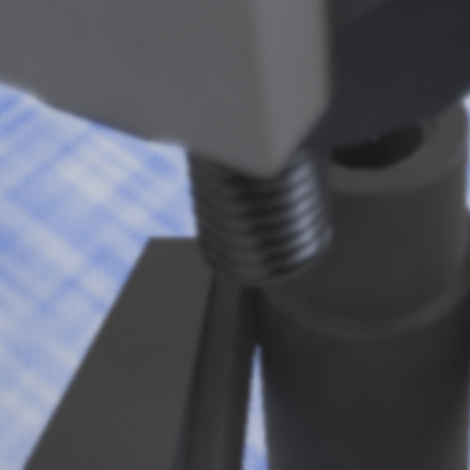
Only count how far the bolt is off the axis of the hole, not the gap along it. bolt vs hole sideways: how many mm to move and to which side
8.1 mm, right

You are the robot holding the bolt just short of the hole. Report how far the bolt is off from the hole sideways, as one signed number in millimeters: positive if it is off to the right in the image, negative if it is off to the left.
-8.1 mm

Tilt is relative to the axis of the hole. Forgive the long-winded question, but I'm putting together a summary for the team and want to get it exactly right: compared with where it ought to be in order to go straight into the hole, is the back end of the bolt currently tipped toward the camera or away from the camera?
Toward

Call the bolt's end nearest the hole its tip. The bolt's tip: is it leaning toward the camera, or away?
away

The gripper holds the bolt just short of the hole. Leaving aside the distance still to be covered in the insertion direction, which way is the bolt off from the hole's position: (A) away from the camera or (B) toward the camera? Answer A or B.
B

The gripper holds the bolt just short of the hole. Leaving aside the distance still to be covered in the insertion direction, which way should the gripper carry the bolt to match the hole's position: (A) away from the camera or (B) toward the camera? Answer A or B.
A

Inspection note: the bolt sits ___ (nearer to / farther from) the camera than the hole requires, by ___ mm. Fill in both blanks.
Nearer to, 12.4 mm
